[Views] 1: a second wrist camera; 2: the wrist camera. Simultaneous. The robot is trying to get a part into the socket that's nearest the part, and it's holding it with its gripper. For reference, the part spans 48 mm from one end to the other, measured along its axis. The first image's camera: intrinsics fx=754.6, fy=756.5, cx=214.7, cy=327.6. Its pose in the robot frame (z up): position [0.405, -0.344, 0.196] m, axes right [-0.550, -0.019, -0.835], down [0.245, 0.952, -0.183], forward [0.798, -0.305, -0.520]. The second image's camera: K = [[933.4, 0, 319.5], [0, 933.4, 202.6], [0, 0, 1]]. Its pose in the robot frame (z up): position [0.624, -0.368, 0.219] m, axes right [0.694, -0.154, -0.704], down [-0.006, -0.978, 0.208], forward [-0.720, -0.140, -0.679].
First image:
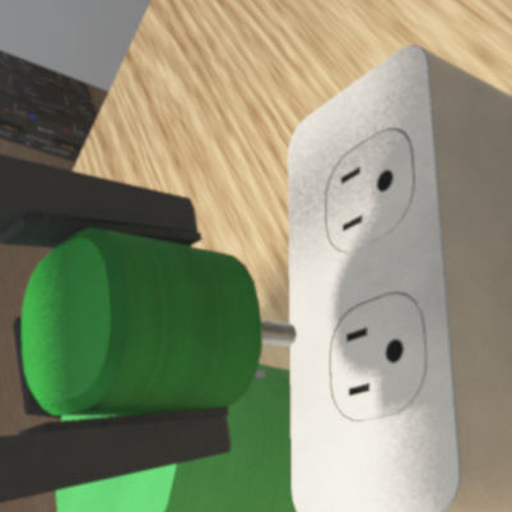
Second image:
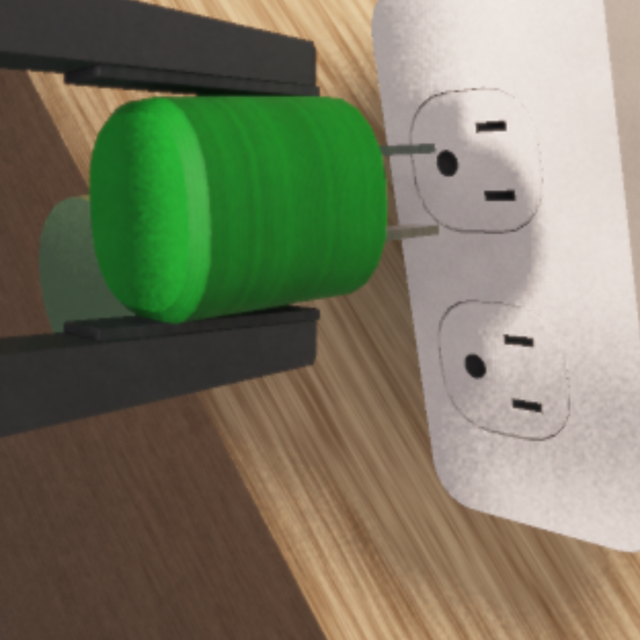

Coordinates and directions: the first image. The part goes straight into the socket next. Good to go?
Not yet. Tilt the part's back end 5° up in the image and 9° away from the camera, pivoting on its tip. Move the part 1.6 mm up in the image and 4.3 mm toward the camera. Then slide it straight in.
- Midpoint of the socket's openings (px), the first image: x=374, y=356
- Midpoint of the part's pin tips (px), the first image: x=269, y=341
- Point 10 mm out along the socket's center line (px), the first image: x=340, y=349
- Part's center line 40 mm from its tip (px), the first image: x=102, y=326
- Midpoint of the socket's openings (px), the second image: x=472, y=162
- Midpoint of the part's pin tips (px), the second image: x=403, y=189
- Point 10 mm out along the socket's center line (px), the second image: x=439, y=172
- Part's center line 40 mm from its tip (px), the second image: x=187, y=207
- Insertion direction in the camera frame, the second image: [0.70, -0.21, 0.68]
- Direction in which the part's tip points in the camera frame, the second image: [0.79, -0.07, 0.60]
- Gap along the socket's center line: 25.3 mm
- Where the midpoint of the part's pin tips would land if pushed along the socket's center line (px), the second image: x=492, y=161
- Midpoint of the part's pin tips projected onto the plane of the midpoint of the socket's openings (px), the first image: x=359, y=361

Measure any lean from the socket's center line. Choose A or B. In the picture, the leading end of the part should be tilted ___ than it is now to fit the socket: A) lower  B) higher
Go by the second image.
B

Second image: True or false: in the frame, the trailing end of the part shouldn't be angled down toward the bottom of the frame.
False
